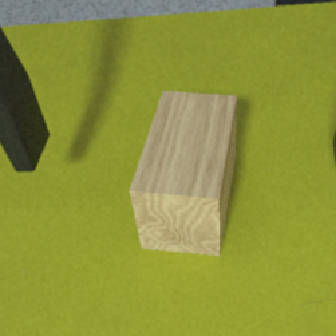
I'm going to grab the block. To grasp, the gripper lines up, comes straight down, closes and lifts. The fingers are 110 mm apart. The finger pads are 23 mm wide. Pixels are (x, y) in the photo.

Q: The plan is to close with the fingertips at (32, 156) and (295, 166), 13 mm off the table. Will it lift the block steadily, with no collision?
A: Yes
